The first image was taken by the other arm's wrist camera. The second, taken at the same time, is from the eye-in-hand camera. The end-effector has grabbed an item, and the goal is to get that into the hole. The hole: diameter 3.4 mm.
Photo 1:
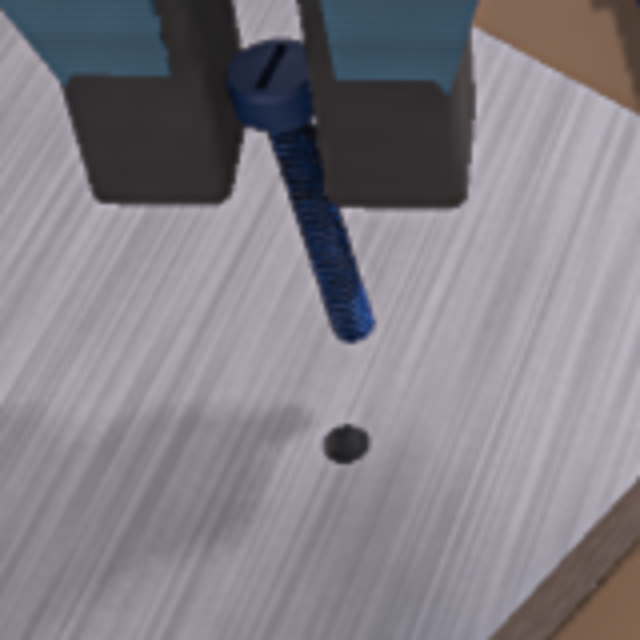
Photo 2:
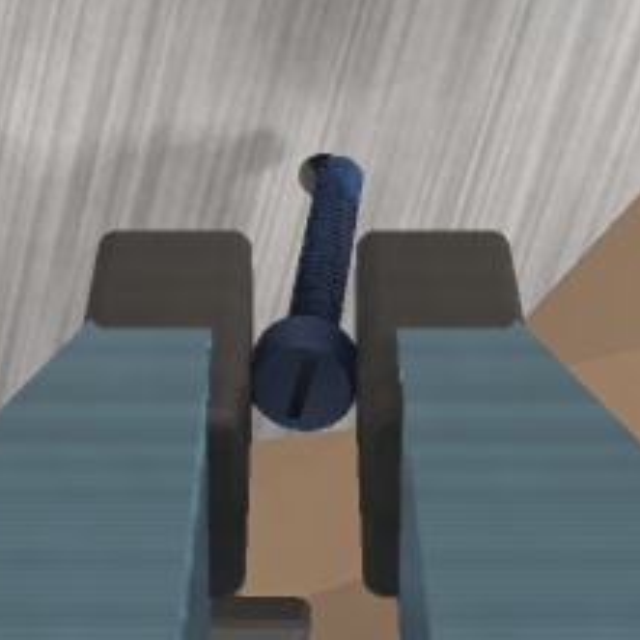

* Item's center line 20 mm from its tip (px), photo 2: (307, 354)
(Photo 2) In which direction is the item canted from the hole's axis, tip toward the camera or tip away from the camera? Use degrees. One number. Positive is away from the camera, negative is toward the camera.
1
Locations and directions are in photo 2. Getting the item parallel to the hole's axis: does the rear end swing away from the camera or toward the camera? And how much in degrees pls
Away, 1°
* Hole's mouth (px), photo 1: (345, 444)
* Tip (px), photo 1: (354, 328)
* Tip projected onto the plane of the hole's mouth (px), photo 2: (338, 119)
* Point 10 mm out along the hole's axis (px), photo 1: (328, 352)
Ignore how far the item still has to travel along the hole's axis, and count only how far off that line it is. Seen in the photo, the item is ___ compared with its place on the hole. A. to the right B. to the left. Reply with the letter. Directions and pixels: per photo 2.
A
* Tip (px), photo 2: (340, 175)
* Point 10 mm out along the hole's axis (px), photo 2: (324, 255)
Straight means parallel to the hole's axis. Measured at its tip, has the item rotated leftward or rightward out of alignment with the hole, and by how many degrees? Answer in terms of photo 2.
Rightward, 6°
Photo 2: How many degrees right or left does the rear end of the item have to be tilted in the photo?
6° right.
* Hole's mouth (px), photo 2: (323, 175)
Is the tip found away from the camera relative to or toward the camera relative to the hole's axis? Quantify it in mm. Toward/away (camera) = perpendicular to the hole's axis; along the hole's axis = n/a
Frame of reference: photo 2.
Toward, 4 mm
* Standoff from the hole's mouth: 7 mm
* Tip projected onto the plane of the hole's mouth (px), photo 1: (365, 396)
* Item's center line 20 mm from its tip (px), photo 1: (284, 107)
